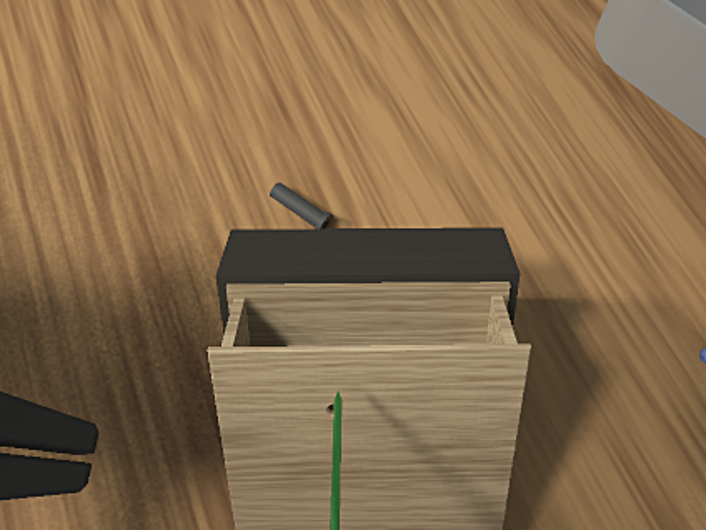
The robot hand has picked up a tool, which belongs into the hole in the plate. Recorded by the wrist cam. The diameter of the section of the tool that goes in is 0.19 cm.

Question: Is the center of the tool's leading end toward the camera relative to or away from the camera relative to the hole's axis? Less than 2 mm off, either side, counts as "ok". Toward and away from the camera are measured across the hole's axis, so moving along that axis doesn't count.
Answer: Toward
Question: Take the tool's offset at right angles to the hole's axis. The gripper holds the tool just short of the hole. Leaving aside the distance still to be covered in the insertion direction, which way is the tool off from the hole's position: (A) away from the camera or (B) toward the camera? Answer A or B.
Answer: B
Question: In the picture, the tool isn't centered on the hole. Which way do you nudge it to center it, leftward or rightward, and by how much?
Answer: Leftward, 0.8 mm
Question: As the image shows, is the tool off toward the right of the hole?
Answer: Yes
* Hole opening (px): (334, 410)
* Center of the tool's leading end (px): (338, 391)
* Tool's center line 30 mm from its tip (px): (335, 500)
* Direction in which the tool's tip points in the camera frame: [-0.02, -0.49, 0.87]
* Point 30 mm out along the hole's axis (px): (330, 511)
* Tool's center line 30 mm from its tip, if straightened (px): (334, 499)
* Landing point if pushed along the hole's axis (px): (339, 367)
